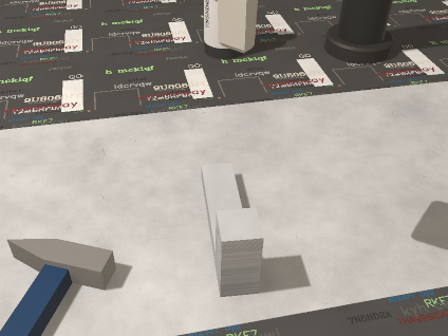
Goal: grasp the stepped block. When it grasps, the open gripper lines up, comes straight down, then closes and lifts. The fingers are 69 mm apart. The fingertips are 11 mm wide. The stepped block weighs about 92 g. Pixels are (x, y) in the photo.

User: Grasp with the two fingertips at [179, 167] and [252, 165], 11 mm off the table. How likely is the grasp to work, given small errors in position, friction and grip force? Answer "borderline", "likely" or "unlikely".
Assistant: borderline
